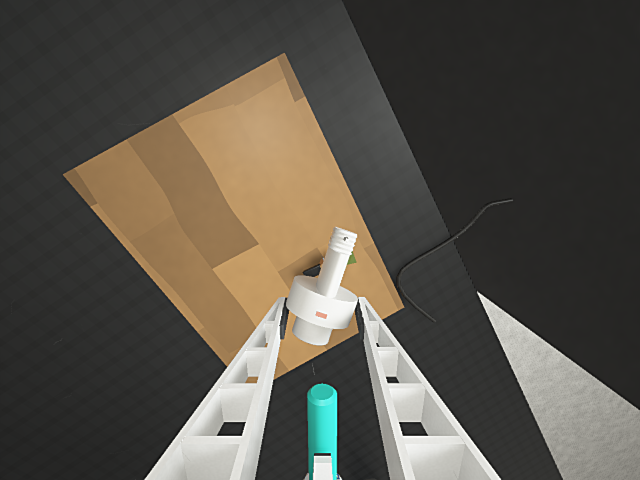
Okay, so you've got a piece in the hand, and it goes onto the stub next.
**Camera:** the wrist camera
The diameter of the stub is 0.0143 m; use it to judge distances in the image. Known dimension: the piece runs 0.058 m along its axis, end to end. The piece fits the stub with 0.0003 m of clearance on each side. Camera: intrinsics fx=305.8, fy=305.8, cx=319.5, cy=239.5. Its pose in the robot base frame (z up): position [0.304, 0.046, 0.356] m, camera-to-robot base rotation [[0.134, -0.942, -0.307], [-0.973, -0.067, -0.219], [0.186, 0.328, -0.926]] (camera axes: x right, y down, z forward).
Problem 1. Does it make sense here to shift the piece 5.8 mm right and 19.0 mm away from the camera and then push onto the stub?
No. That move goes the wrong way. Swing the piece's back end 19 deg left and 8 deg toward the camera, pivoting on its leading end. Shift the piece 5.8 mm right and 19.0 mm toward the camera. Then guide it straight on.
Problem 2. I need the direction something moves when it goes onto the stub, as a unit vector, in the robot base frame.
[-0.99, -0.12, 0.10]
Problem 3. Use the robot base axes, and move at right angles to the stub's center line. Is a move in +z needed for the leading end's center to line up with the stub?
Yes
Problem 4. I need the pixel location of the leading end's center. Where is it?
[309, 335]
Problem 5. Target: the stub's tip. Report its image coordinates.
[322, 391]
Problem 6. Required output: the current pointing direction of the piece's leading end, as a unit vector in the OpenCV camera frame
[-0.31, 0.95, 0.09]
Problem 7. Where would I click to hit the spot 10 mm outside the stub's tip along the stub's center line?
[322, 373]
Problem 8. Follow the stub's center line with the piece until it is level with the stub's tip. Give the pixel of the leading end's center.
[310, 366]
